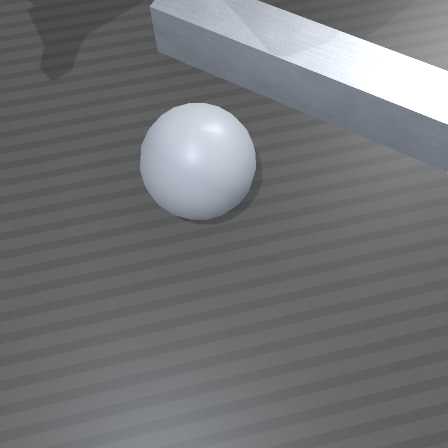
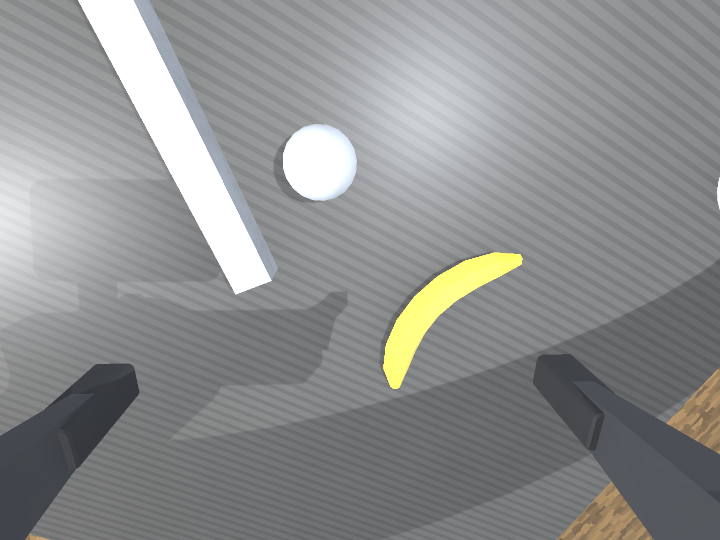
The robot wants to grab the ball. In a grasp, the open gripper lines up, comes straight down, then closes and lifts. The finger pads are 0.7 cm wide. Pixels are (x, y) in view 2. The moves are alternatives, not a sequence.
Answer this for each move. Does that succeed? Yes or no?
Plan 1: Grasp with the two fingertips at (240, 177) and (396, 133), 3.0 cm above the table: Yes
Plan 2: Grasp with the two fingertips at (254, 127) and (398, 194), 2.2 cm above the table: Yes
